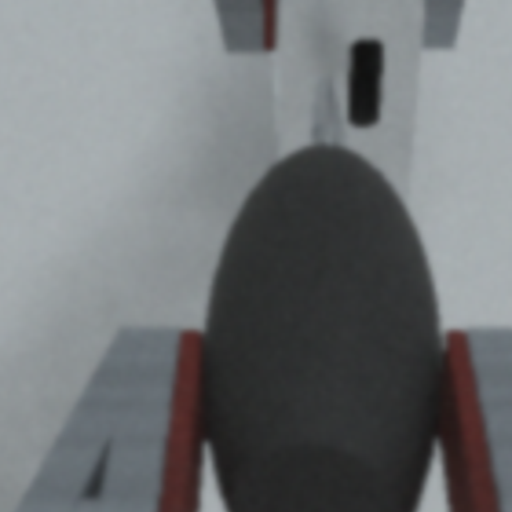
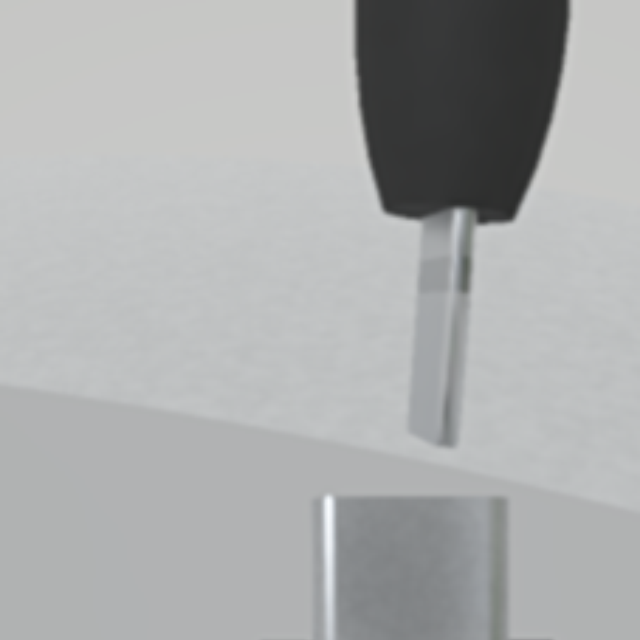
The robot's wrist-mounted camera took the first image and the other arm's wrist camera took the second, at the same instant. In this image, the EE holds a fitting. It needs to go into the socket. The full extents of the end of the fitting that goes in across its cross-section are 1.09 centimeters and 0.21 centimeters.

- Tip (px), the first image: [333, 119]
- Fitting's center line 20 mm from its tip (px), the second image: [448, 215]
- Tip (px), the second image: [431, 439]
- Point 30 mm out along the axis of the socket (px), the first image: [390, 281]
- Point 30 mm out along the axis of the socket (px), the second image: [382, 189]

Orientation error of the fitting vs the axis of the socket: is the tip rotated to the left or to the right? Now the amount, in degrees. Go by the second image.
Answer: 5.0° left

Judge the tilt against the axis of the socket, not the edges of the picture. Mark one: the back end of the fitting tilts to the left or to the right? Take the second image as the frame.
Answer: right

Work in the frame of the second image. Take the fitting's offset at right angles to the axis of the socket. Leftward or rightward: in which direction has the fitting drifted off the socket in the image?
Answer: Rightward

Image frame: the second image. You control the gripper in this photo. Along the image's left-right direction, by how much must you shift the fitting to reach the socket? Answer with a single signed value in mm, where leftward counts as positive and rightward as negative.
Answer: +3.9 mm
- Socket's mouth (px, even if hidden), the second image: [387, 507]
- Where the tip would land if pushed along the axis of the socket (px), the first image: [329, 84]
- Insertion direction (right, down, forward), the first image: [-0.02, -0.80, 0.60]

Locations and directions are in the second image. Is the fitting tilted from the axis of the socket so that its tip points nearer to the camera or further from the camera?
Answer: Further

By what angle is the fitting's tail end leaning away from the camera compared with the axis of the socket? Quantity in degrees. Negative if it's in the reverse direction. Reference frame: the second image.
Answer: -14.5
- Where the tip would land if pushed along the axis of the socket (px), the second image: [432, 507]

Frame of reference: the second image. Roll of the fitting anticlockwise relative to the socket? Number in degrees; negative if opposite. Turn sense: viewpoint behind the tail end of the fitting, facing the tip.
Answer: +13.0

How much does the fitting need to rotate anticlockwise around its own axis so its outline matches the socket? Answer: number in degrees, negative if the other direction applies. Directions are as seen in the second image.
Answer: -13.0

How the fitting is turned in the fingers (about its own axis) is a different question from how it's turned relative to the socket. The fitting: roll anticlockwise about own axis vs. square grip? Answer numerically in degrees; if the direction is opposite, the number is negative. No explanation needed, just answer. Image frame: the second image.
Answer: +12.7

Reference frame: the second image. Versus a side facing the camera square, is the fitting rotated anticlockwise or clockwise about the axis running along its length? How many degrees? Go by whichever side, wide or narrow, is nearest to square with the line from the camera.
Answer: 15.8° anticlockwise
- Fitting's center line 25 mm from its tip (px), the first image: [328, 235]
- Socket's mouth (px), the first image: [365, 83]
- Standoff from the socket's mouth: 6.0 mm
